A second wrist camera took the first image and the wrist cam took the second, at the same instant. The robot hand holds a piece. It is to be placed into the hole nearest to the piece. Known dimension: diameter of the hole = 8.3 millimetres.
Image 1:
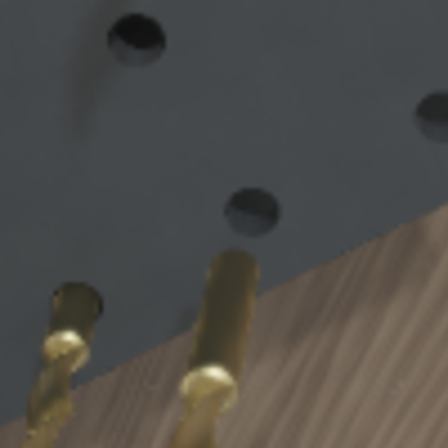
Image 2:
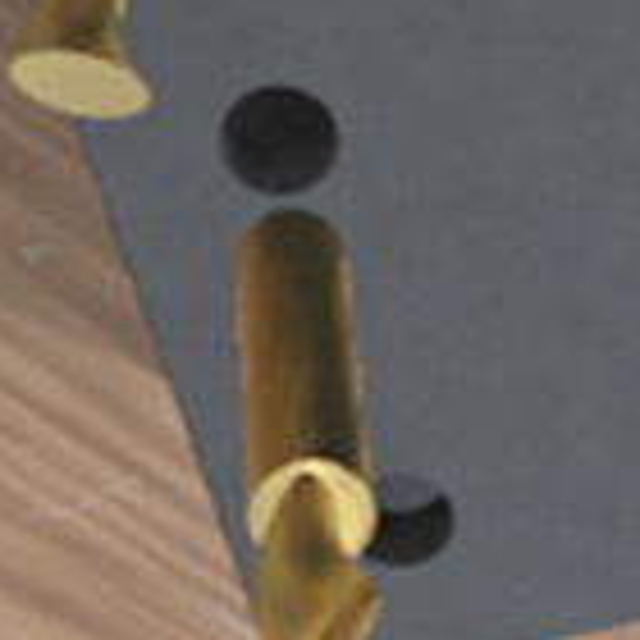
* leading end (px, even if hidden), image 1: [235, 268]
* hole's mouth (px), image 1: [252, 212]
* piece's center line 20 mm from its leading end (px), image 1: [220, 339]
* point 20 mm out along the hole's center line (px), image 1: [248, 276]
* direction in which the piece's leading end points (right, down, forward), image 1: [0.10, -0.63, 0.77]
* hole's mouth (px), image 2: [279, 141]
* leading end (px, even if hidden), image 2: [290, 253]
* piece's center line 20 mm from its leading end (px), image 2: [302, 405]
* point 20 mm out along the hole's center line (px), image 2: [275, 286]
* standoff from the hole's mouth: 18.8 mm
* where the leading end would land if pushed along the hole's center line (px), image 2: [293, 118]
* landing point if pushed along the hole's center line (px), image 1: [240, 209]
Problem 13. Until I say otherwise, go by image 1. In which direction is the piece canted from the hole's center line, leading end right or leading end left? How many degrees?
right, 3 degrees
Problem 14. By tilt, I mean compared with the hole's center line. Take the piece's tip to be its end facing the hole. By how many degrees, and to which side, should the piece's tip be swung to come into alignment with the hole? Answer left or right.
3 degrees, left
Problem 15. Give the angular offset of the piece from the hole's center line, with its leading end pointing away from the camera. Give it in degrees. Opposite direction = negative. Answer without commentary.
1
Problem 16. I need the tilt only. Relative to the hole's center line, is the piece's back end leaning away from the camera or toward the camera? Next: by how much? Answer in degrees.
toward, 1 degree
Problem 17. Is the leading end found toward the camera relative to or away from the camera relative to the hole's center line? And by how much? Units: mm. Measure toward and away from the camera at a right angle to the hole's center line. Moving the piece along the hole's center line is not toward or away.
toward, 0.4 mm
